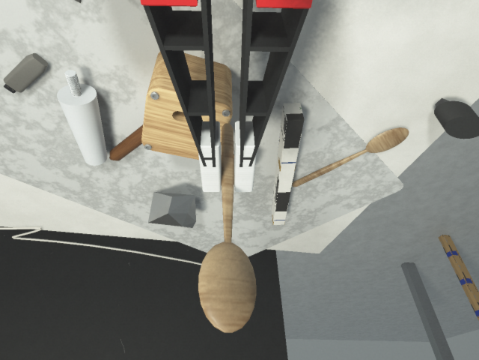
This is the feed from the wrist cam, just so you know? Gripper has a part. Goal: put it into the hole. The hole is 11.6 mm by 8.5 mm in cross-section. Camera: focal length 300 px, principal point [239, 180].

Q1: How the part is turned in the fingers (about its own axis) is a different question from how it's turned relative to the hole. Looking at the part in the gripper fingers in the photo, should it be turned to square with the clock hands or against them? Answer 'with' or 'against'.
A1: against
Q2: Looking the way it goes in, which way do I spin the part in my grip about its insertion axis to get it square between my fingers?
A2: Counterclockwise
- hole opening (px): [180, 116]
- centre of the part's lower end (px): [227, 125]
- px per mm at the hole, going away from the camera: 1.1
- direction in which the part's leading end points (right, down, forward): [-0.03, -0.78, 0.62]
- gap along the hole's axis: 6 mm
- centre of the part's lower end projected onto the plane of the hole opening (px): [227, 119]
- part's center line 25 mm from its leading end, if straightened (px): [227, 151]
